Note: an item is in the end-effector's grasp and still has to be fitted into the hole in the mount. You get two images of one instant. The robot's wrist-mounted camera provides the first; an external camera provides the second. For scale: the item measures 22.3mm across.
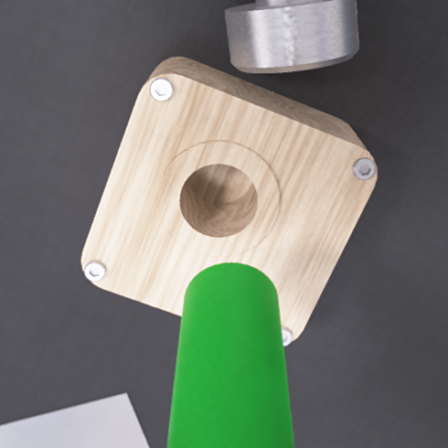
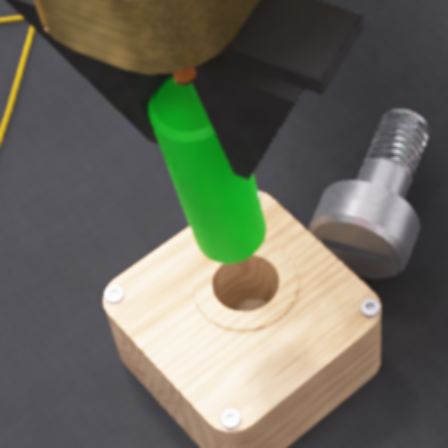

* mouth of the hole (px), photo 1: (218, 201)
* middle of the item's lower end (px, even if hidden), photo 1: (231, 297)
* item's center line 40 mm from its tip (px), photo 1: (230, 424)
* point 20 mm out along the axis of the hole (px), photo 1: (217, 227)
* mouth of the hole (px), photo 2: (245, 282)
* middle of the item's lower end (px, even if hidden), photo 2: (231, 234)
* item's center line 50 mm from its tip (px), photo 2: (204, 149)
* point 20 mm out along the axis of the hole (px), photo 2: (240, 250)
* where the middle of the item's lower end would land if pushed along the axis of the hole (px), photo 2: (242, 306)
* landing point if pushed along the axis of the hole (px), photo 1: (230, 228)
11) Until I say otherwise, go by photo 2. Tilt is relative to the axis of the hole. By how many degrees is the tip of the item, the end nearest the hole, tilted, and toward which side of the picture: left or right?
4.3° to the right
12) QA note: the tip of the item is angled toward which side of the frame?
Right
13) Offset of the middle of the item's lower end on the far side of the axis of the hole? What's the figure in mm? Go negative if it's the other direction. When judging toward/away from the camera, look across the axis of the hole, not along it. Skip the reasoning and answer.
-9
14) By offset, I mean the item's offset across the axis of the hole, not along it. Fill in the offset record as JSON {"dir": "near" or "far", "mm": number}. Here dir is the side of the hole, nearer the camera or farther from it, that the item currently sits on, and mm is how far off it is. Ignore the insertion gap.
{"dir": "near", "mm": 9}
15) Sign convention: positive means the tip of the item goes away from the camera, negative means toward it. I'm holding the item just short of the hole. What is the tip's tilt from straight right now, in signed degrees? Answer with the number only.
5.5
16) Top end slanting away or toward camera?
toward
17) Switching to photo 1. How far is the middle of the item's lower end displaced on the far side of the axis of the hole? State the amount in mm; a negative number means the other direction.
9
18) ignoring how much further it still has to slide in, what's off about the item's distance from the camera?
it's too far
